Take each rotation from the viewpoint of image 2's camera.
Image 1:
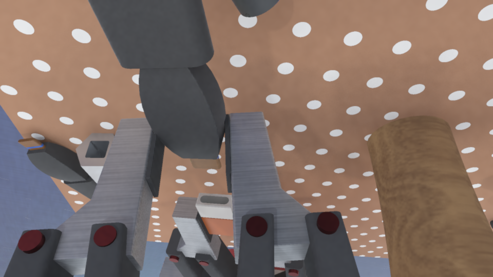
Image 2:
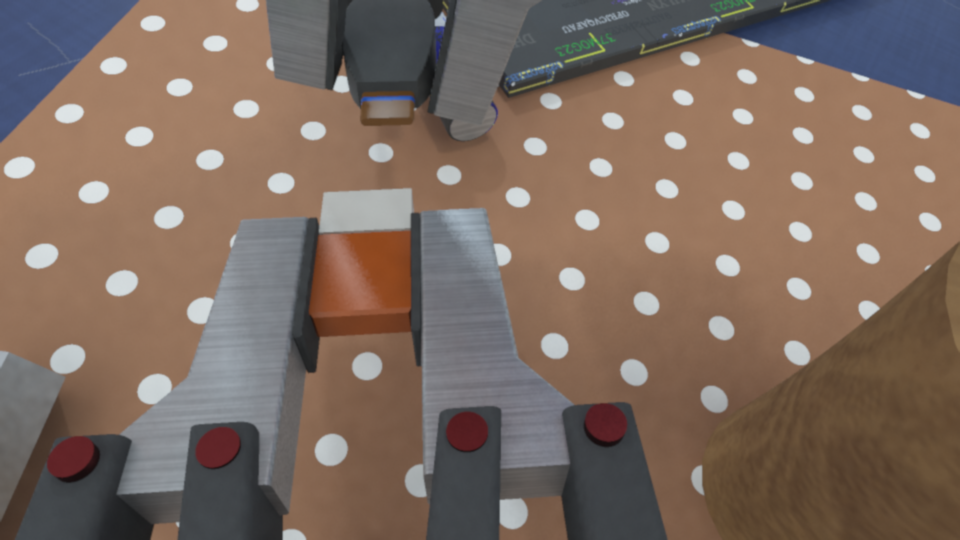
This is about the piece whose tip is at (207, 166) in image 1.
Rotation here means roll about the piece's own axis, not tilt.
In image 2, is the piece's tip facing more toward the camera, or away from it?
toward
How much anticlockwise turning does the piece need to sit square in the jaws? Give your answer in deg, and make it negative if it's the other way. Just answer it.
-12
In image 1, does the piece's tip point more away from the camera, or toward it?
away
